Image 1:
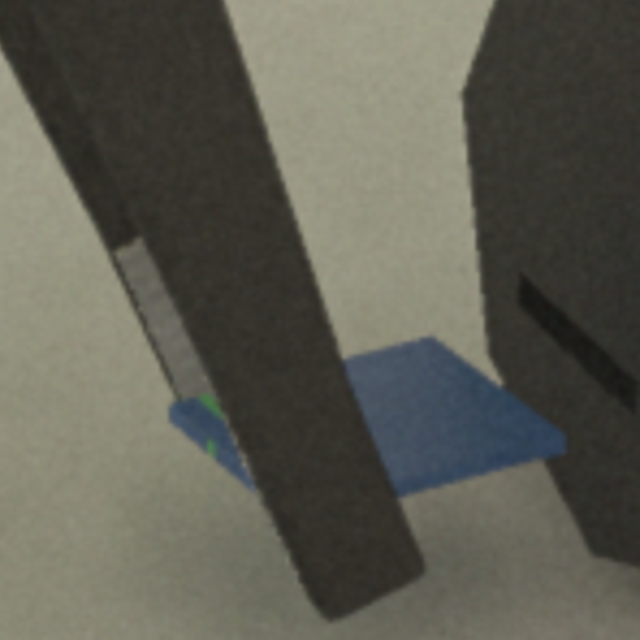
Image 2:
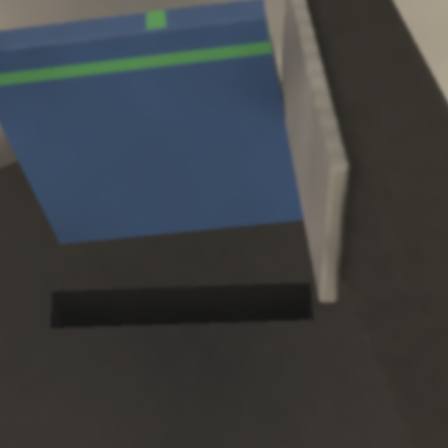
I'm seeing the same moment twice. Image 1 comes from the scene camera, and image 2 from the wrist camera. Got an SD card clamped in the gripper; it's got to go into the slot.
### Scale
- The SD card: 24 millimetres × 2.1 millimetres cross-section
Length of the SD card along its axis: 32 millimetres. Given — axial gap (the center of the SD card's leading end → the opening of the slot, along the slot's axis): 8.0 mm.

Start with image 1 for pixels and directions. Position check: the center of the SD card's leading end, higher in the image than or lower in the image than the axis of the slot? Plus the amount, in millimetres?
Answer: 3.7 mm lower
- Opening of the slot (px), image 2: (180, 305)
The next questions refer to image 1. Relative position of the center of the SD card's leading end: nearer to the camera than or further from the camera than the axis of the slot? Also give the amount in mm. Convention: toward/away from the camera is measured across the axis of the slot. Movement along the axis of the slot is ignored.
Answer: 3.0 mm further
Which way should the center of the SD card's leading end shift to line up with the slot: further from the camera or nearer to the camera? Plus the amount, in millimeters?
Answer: 3.0 mm nearer
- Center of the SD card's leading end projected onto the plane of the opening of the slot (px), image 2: (185, 261)
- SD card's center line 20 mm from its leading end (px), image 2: (141, 109)
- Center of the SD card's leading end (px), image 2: (182, 223)
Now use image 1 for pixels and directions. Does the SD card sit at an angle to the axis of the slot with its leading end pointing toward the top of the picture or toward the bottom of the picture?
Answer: Up
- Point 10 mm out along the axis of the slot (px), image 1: (486, 358)
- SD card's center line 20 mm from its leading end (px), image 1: (331, 437)
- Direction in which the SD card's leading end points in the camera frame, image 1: [0.91, -0.25, 0.32]
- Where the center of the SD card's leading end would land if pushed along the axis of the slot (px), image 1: (568, 379)
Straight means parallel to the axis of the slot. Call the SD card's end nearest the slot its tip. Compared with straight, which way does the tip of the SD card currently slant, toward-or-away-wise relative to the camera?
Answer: Away from the camera
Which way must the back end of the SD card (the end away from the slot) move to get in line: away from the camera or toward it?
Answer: Away from the camera
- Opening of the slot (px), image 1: (575, 342)
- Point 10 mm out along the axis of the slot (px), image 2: (175, 257)
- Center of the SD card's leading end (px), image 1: (498, 392)
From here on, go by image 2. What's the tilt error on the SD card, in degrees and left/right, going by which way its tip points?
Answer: 7° right
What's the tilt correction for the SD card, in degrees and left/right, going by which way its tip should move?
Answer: 7° left
